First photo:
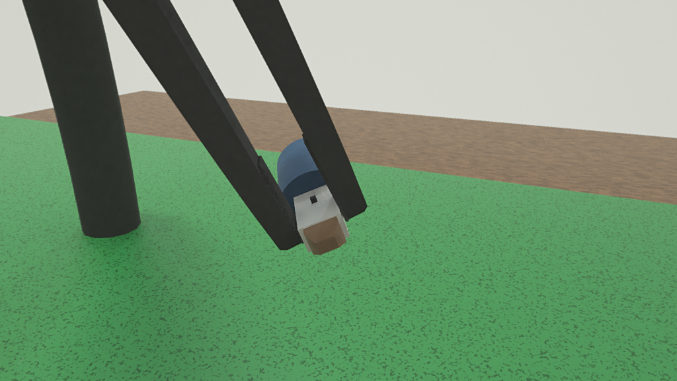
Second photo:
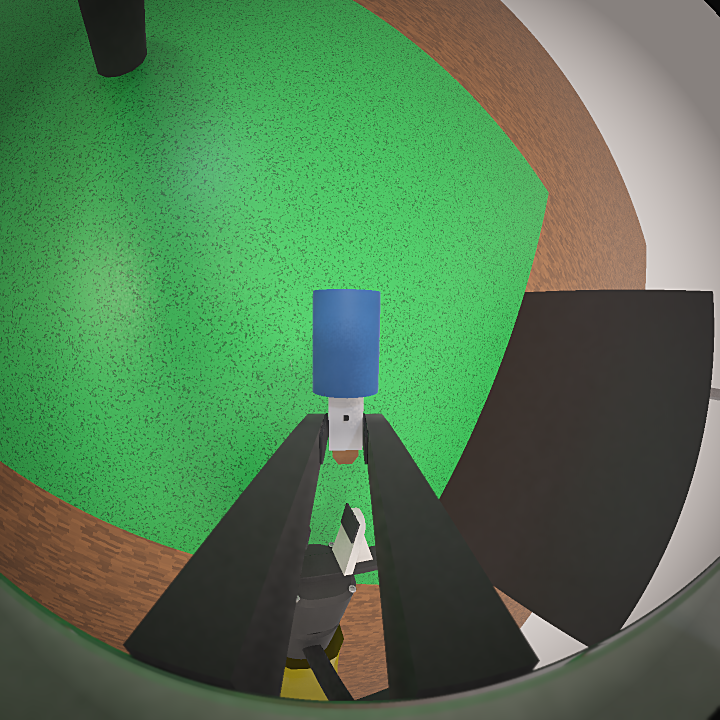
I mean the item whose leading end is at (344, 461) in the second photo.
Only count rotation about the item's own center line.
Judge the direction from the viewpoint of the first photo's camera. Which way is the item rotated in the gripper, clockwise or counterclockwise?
Clockwise
